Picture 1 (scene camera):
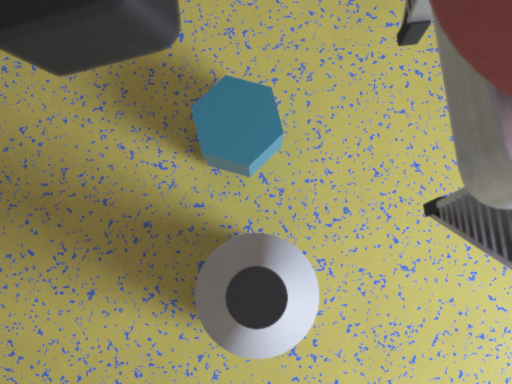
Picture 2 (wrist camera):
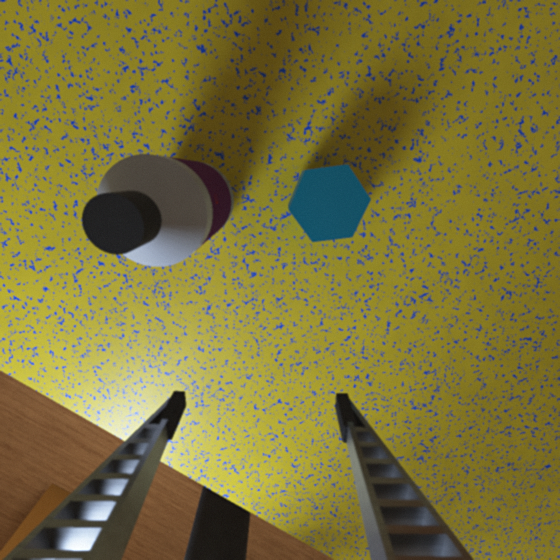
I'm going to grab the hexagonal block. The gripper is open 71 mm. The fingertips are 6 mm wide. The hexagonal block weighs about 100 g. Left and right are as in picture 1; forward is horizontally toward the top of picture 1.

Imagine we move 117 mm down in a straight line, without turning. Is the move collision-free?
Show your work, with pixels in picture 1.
Path of the gripper's tip: [420, 122] to [371, 170]
Height above the table: 170 mm to 54 mm
Nothing is in the way.
Answer: Yes
